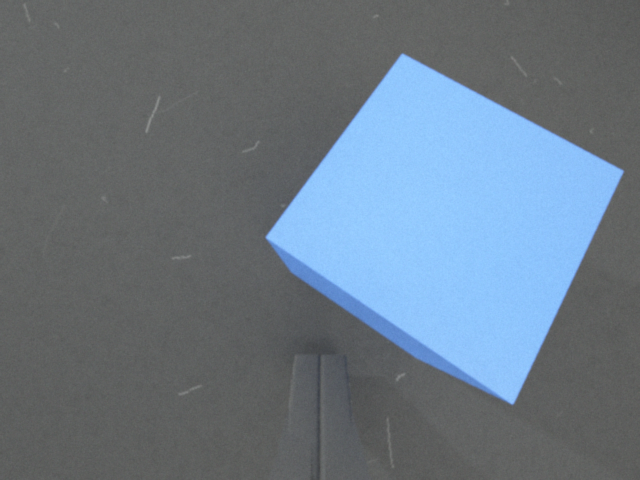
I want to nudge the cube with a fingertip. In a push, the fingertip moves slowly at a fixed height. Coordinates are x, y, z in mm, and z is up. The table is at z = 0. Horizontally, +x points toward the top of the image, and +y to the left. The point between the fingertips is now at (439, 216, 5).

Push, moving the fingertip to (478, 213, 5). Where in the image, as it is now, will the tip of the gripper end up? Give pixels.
(328, 259)

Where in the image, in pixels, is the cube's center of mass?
(410, 236)

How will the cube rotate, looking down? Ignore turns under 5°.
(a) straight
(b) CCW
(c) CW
c

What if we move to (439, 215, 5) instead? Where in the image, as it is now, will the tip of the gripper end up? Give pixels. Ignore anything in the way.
(322, 366)
